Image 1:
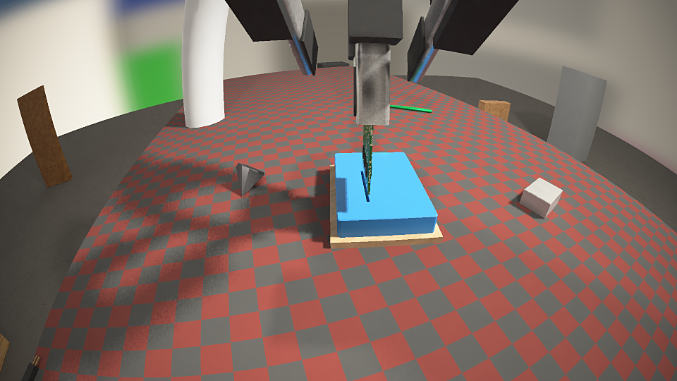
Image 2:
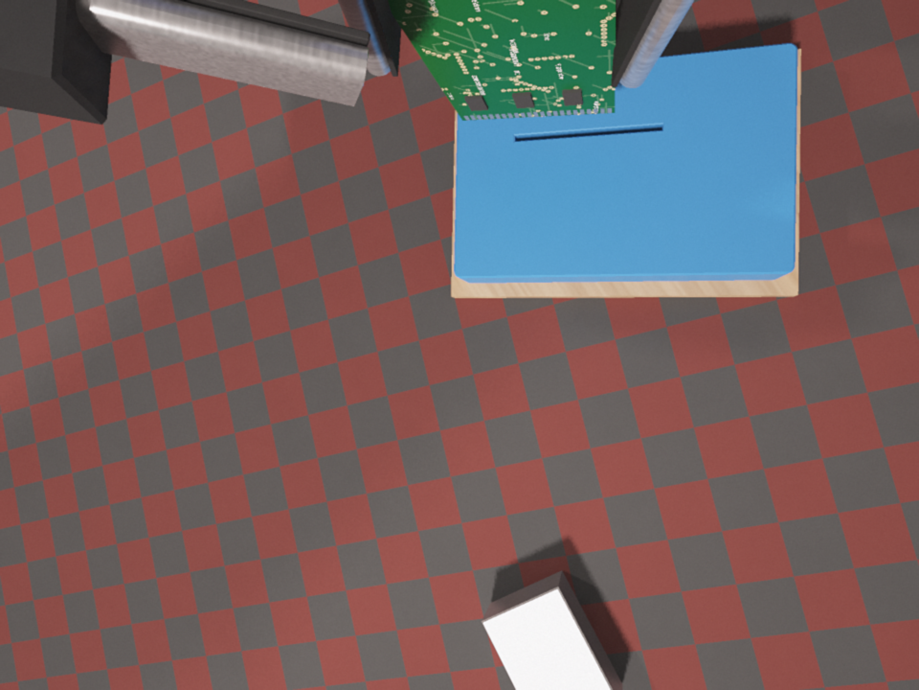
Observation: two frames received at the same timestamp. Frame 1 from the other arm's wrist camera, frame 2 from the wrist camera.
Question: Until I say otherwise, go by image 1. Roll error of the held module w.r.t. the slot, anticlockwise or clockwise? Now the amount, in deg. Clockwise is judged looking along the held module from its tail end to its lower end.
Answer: Clockwise, 2°
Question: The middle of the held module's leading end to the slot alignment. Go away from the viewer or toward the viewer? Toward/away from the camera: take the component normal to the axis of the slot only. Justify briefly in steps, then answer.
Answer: Image 1: lower end at x=365, y=177, slot at x=364, y=184
Image 2: lower end at x=536, y=114, slot at x=586, y=132
Let g be the gap along the axis, d the offset away from image 1's camera, and s the offset to the right in image 1
s ≈ 0.7 mm
In image 1 it looks 5.6 mm out along the axis: 0.86 g + 0.51 d = 5.6
In image 2 it looks -14.4 mm across the axis (right is positive): 0.97 d - 0.25 s = -14.4
Solving: g = 15.2 mm, d = -14.7 mm
Final answer: Away
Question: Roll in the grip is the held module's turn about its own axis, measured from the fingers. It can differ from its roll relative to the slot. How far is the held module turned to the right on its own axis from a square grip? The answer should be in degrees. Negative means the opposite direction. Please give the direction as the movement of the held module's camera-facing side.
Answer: 1
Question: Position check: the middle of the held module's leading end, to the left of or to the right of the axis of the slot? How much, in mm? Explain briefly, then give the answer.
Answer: Lower end at x=365, y=177, slot at x=364, y=184
Gap along the axis ≈ 15.3 mm
Pushed straight in, it lands at x=365, y=194
Its miss has a component of 0.9 px to the right
Scale that way ≈ 1.29 px/mm
Offset = 0.9 / 1.29 = 0.7 mm
Final answer: Right, 0.7 mm
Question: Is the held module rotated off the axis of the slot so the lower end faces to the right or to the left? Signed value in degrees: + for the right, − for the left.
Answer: -1
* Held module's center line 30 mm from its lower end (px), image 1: x=367, y=138
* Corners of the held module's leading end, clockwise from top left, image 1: x=362, y=162, x=364, y=162, x=369, y=194, x=367, y=194
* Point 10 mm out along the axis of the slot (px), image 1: x=364, y=173
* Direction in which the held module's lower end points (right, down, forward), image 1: [0.01, 0.84, 0.54]
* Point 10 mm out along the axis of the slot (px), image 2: x=585, y=120
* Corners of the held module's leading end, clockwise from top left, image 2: x=464, y=115, x=613, y=108, x=613, y=113, x=463, y=120
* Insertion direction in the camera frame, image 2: [0.26, 0.02, 0.97]
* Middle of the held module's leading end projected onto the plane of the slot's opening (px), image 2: x=541, y=132
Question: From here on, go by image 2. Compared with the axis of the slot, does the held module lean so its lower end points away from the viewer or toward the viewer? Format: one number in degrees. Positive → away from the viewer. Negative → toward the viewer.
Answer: 1
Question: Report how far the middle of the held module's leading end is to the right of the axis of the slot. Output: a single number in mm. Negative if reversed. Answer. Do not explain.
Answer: -14.1
